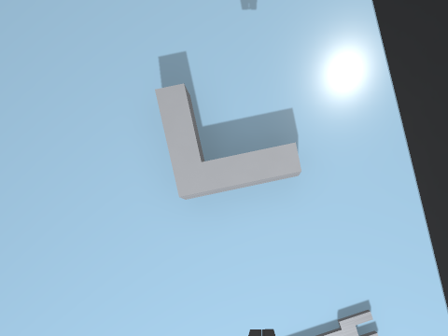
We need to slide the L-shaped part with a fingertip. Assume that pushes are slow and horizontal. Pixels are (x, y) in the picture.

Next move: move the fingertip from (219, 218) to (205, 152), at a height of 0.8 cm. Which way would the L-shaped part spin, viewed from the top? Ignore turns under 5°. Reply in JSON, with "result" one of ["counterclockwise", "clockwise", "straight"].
{"result": "clockwise"}
